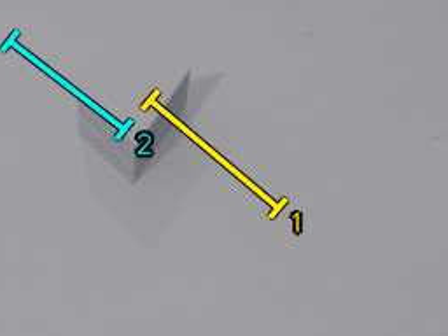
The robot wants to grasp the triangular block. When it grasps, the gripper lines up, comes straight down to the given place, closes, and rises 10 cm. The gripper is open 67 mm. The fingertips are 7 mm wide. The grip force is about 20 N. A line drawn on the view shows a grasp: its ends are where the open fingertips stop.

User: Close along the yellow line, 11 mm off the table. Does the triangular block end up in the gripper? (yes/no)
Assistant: no
